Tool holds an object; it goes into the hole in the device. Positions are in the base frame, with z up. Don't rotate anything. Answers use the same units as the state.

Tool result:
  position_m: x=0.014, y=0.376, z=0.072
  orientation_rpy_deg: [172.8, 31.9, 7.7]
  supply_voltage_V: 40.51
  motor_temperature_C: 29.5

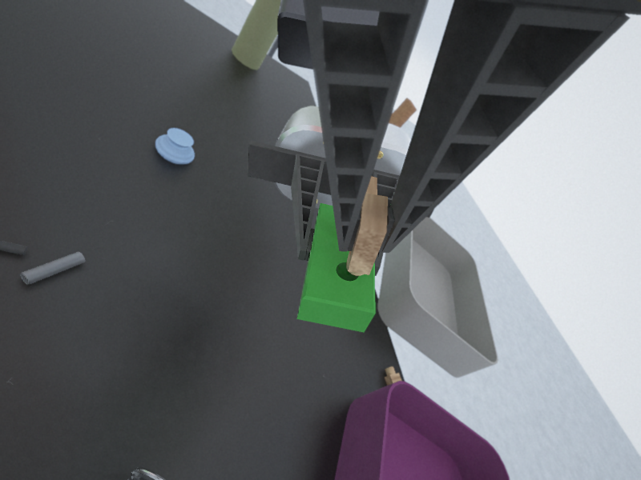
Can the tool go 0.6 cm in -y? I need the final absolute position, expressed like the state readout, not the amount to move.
x=0.014, y=0.370, z=0.072
